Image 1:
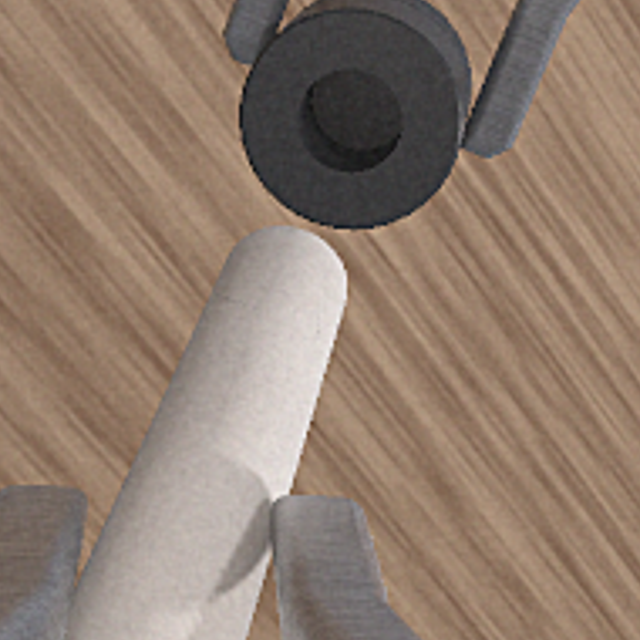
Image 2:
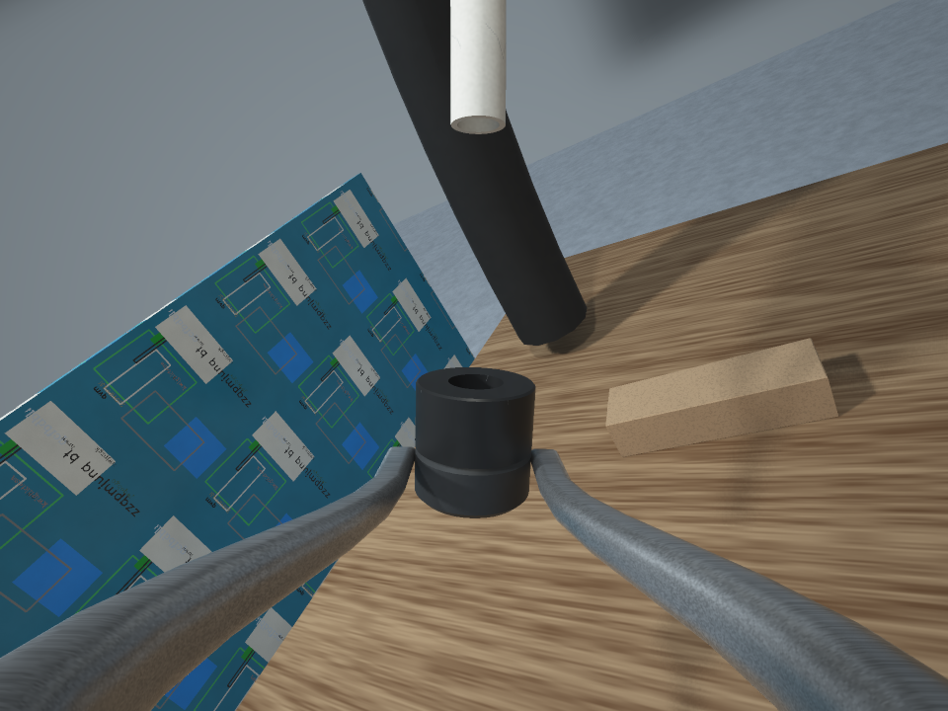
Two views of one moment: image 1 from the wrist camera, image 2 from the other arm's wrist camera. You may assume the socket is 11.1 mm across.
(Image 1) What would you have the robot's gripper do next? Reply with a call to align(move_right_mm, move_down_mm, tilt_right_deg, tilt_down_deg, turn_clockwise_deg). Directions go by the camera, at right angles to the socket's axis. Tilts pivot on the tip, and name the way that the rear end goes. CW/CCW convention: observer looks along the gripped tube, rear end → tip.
align(0.2, -4.4, 1, -9, 0)
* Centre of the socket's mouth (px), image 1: x=349, y=121
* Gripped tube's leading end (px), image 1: x=284, y=284
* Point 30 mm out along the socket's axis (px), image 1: x=314, y=182
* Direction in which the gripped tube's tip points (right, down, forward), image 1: [0.16, -0.37, 0.92]
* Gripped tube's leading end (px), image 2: x=478, y=125
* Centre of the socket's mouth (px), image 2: x=475, y=381
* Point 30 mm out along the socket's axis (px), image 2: x=481, y=226
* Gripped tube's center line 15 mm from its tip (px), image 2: x=478, y=41
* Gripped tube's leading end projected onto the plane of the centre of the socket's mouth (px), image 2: x=469, y=375
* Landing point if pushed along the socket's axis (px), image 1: x=348, y=162

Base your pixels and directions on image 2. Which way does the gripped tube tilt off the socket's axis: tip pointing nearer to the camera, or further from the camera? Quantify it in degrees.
8° nearer

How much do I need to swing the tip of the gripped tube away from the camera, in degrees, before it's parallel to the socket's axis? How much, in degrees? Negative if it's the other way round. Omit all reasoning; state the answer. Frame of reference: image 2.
8
